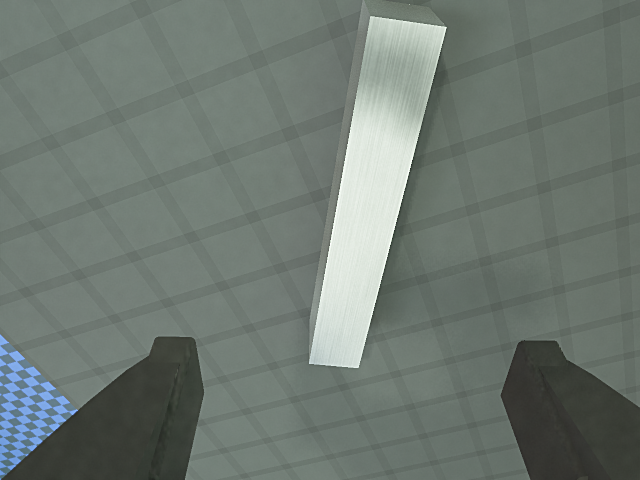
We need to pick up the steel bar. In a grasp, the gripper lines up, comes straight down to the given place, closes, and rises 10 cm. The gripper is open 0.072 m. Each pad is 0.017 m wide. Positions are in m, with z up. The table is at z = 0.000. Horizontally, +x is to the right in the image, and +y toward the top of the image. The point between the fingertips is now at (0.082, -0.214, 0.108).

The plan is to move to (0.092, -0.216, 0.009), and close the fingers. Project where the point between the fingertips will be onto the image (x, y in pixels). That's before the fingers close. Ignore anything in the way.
(363, 176)

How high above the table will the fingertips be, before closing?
0.009 m

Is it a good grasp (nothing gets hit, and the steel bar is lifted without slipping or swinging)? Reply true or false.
true

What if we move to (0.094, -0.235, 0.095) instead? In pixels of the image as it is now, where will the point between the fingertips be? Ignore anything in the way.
(392, 381)
